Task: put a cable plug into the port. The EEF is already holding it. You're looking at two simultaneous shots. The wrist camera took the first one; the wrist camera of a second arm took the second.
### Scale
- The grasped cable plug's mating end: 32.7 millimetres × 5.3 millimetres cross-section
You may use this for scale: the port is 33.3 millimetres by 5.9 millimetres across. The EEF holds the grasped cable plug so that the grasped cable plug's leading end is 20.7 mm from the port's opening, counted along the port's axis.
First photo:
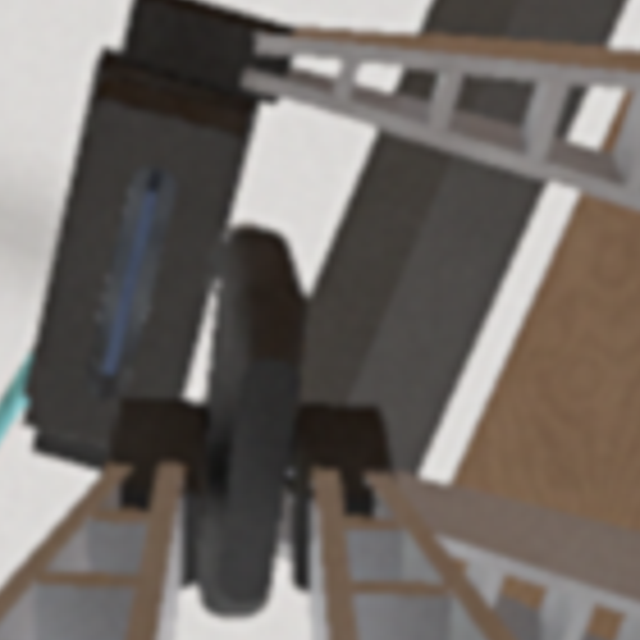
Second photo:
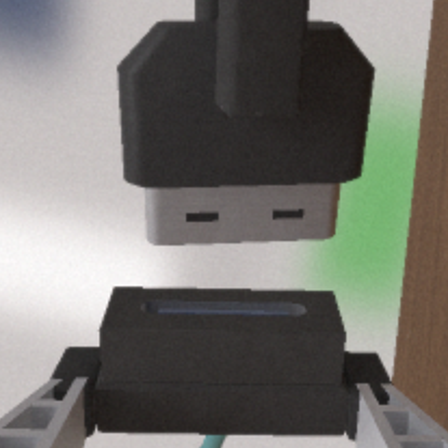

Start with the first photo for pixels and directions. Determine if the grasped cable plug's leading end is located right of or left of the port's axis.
Right
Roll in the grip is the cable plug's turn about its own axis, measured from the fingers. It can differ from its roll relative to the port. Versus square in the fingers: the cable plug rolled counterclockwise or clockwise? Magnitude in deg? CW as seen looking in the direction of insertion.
Clockwise, 5°
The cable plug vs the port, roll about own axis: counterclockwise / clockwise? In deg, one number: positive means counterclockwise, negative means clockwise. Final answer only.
8
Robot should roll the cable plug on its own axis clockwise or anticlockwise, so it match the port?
clockwise
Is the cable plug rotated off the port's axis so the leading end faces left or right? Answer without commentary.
Left
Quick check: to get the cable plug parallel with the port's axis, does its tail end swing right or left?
Left
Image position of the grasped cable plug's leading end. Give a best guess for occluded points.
(233, 350)
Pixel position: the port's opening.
(129, 286)
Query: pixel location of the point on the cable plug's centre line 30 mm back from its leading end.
(253, 466)
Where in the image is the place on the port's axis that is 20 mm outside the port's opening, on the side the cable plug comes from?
(113, 343)
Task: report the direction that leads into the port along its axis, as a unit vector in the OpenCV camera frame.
[-0.02, -0.38, 0.92]
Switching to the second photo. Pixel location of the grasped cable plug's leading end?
(242, 236)
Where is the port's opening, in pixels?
(223, 308)
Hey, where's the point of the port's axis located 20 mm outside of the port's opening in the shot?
(225, 213)
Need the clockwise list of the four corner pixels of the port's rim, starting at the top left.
(143, 300), (303, 303), (305, 316), (140, 313)
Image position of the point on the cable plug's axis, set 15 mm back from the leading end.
(245, 152)
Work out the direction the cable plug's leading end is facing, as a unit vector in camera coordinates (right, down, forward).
[-0.03, 0.83, 0.56]
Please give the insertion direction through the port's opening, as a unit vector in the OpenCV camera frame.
[-0.03, 0.88, 0.48]
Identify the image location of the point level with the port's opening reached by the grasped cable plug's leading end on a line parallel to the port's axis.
(239, 341)
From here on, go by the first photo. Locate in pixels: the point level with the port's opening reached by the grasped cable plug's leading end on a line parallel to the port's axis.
(238, 291)
